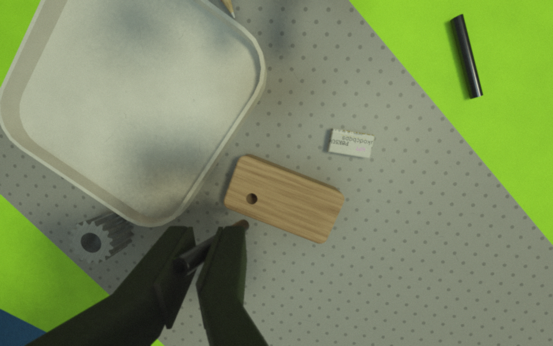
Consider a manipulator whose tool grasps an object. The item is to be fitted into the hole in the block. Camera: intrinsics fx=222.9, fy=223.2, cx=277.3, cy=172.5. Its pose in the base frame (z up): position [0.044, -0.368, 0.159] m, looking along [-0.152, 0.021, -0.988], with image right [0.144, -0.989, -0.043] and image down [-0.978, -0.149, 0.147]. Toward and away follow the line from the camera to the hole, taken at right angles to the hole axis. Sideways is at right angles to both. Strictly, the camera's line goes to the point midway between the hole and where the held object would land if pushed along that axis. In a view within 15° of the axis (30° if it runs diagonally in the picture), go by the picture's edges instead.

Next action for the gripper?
Tilt the object's rear end 13° right, pivoting on its tip. Shift the object 3.3 mm left and 5.8 mm toward the camera. Then guide it straight in.
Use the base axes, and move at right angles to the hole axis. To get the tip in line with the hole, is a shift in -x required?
No
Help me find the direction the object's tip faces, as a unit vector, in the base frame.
[-0.09, -0.21, -0.97]
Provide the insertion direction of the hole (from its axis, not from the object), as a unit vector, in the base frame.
[0.00, 0.00, -1.00]
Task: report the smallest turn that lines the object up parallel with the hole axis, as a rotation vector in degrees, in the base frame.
[12, -5, 0]
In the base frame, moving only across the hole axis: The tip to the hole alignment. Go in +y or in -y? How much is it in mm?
1.0 mm +y
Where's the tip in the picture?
(243, 225)
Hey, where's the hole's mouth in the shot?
(251, 198)
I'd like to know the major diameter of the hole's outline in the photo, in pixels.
12
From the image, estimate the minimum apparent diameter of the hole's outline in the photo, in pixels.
11
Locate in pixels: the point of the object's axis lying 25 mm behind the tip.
(220, 240)
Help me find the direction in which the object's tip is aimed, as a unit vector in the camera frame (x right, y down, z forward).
[0.23, -0.02, 0.97]
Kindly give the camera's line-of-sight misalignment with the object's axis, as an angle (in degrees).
26
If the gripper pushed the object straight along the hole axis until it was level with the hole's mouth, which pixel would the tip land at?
(252, 208)
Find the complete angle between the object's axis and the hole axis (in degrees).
13
